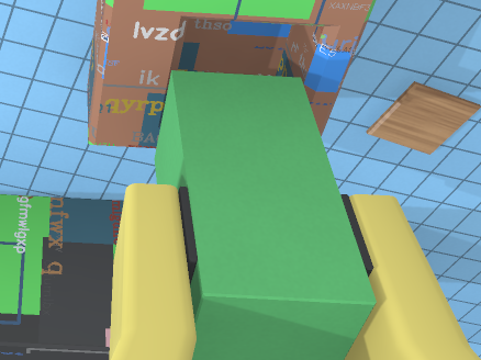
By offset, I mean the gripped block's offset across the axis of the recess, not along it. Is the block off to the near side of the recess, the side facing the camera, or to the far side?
far

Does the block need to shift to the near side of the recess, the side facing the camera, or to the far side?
near

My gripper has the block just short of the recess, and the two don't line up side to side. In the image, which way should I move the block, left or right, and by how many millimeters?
Right, 5.5 mm
